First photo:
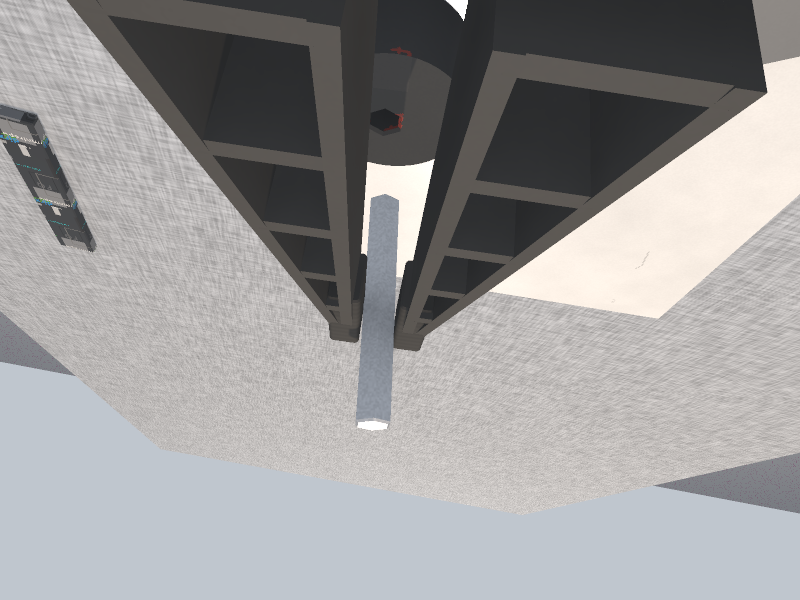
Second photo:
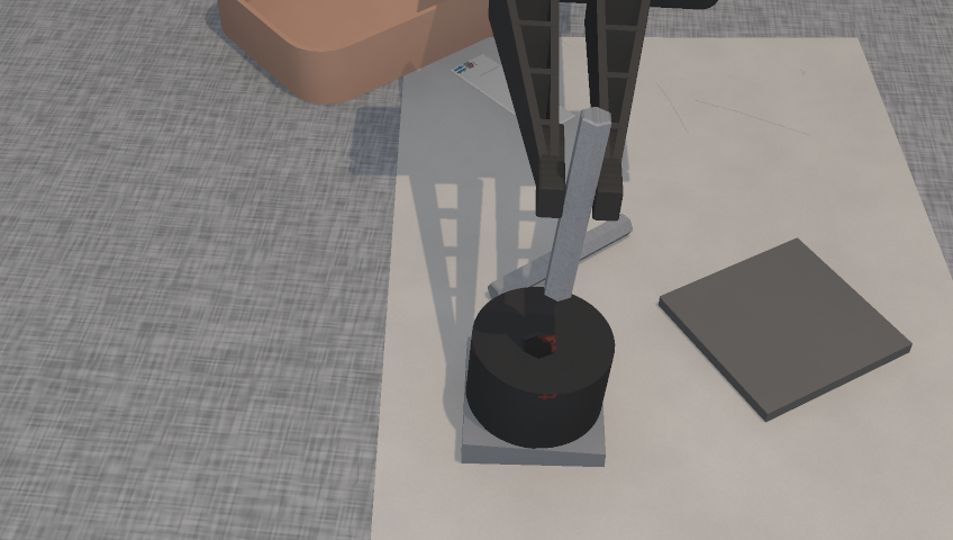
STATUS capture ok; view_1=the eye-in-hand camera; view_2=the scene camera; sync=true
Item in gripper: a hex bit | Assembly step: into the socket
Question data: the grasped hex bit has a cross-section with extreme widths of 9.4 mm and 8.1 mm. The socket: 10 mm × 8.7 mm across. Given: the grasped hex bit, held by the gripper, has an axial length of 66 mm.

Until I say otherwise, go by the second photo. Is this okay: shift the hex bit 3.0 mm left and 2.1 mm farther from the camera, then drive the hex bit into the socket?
No. Swing the hex bit's rear end 3° closer to the camera, pivoting on its tip. Then make that move, and slide it straight in.
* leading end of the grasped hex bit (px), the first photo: [384, 202]
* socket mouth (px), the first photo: [384, 122]
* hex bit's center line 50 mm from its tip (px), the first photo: [375, 363]
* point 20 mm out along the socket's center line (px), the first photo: [378, 175]
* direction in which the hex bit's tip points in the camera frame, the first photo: [0.03, -0.88, 0.47]
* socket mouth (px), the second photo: [538, 344]
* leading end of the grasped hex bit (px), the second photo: [557, 292]
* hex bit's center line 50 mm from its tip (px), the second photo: [586, 161]
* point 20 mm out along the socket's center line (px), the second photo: [545, 302]
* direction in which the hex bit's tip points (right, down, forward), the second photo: [-0.12, 0.74, 0.66]
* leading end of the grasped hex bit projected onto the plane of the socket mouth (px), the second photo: [546, 351]
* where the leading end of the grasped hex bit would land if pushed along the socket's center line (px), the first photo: [392, 129]
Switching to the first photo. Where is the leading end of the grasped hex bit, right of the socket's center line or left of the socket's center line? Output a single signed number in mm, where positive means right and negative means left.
2.7
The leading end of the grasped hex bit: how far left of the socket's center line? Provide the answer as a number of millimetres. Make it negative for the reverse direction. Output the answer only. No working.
-2.7
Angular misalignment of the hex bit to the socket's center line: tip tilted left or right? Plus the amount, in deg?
left, 2°
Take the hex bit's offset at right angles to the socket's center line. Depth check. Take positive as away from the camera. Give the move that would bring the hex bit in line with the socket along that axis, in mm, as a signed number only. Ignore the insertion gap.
-2.5
